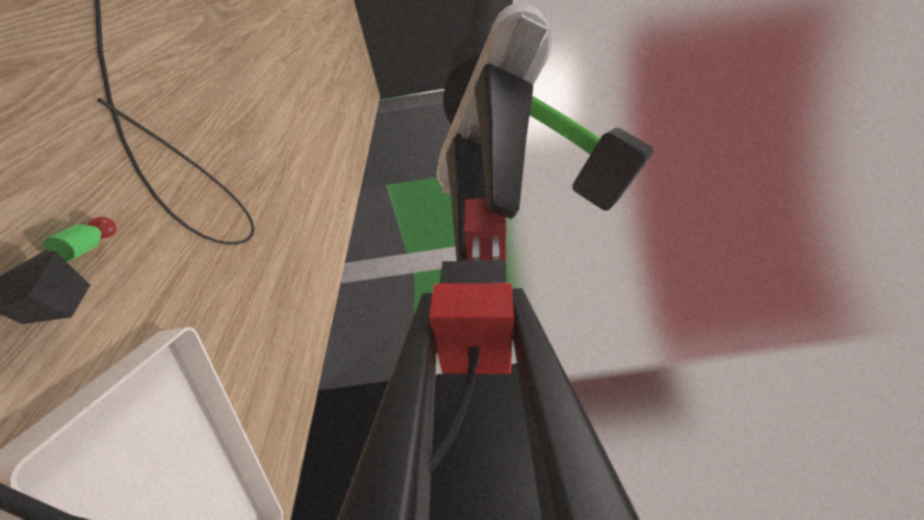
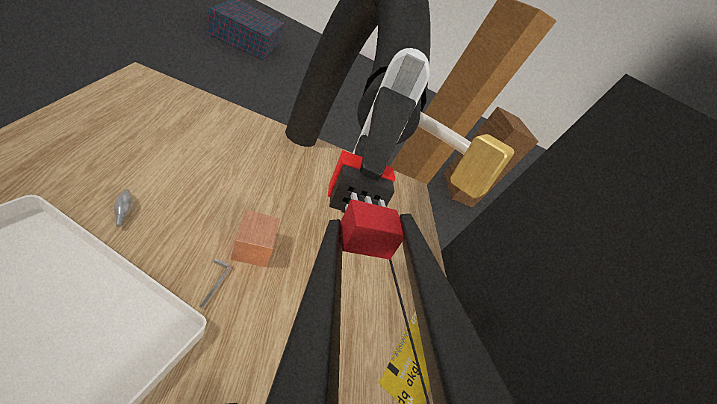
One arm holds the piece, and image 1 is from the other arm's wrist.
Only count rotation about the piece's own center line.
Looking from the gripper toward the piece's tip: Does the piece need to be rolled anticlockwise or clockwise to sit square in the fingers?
Anticlockwise

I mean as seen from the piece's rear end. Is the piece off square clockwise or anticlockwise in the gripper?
Clockwise

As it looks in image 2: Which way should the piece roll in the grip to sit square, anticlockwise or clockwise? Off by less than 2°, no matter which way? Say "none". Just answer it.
Anticlockwise
